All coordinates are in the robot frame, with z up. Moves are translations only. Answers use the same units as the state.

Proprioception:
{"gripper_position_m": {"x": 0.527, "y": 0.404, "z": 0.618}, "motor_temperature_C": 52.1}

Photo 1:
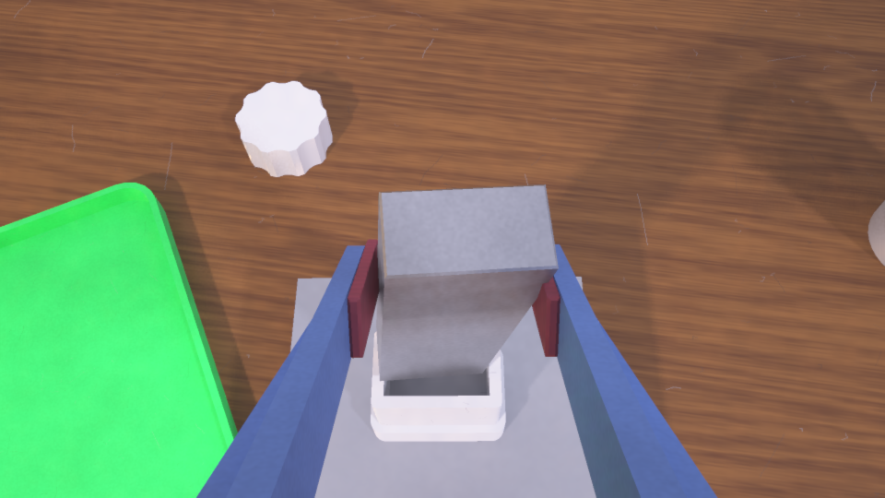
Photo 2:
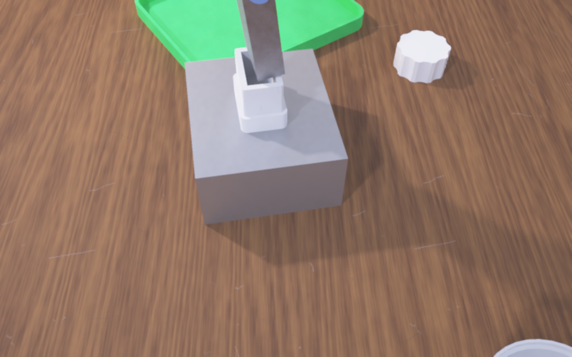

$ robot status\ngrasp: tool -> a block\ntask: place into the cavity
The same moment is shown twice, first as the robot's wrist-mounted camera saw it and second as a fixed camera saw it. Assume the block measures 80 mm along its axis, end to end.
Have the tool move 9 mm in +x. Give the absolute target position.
{"x": 0.536, "y": 0.404, "z": 0.618}

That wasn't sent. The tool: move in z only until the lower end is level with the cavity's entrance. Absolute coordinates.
{"x": 0.527, "y": 0.404, "z": 0.616}
